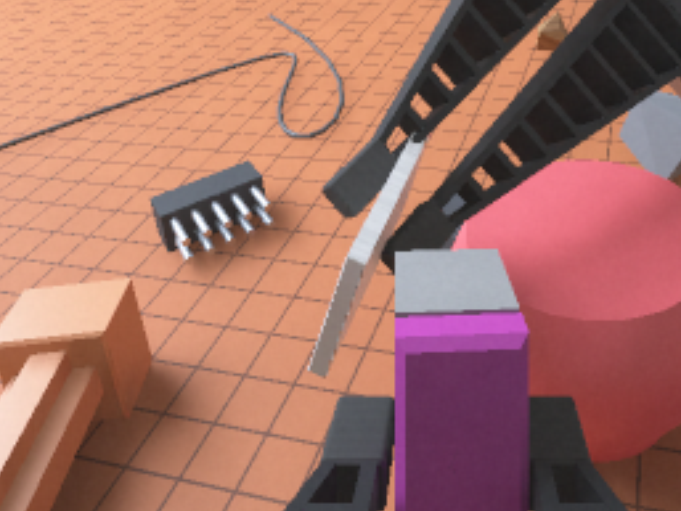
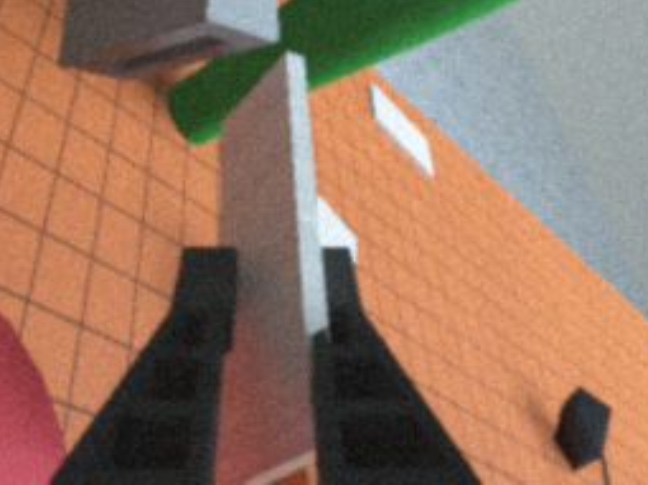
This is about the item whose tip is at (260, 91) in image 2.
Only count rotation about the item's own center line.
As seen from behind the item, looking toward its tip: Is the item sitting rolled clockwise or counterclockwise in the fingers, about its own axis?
Clockwise
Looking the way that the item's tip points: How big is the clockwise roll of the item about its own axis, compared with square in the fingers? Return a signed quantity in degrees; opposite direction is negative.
29
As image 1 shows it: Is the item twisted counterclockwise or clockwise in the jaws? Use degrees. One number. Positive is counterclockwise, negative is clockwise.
29
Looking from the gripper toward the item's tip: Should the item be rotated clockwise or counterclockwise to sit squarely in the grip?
Counterclockwise
